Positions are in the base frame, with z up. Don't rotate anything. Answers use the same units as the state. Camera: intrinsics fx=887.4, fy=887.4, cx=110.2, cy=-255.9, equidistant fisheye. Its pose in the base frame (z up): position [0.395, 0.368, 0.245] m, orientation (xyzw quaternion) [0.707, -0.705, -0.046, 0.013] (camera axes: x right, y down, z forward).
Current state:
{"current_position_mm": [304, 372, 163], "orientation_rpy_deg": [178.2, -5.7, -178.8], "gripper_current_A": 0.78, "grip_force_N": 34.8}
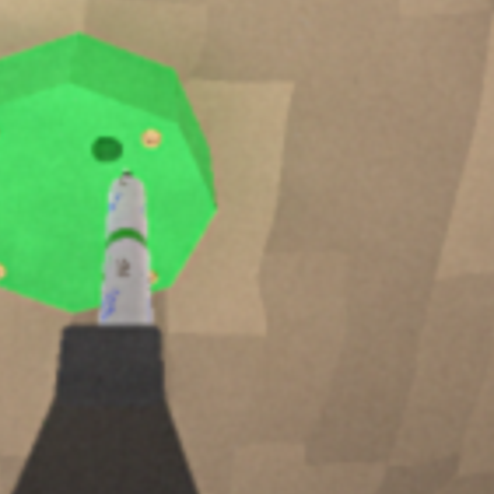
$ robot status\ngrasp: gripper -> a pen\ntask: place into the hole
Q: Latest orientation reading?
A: [178.2, -5.7, -178.8]
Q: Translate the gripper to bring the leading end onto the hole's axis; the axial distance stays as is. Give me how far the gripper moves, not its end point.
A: [0, 6, 0]
